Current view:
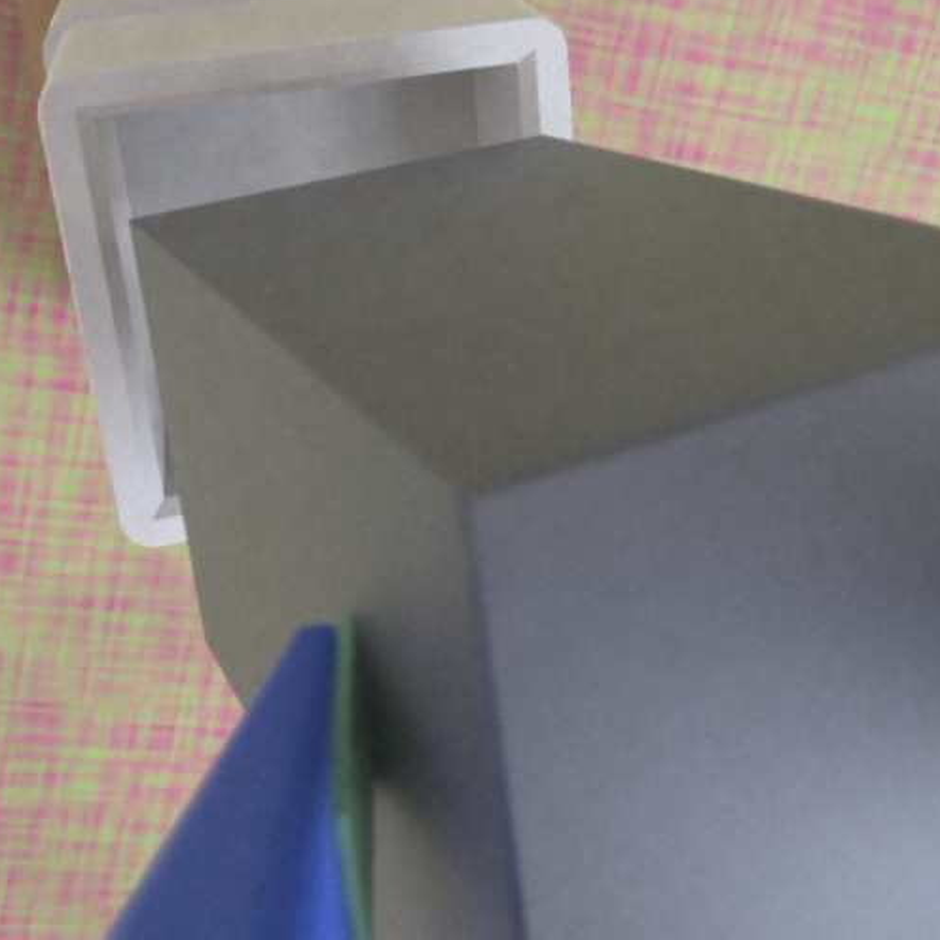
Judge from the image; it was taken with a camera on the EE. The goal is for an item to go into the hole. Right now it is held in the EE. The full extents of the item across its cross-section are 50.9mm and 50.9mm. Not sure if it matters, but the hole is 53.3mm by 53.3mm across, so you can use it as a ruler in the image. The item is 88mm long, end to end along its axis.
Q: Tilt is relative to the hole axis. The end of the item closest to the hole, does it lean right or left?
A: It leans left.
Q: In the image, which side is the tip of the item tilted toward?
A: Left
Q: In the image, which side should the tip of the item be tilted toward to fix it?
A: Right
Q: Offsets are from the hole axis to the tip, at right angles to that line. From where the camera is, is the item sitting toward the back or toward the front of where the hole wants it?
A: back
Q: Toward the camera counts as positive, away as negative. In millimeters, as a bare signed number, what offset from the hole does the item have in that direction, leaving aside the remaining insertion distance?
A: -5
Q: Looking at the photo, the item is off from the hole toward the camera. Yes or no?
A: No
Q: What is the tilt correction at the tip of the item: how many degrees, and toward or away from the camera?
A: 4° toward the camera
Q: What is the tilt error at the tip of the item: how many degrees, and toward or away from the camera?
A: 4° away from the camera
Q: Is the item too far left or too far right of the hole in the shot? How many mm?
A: Right, 1 mm
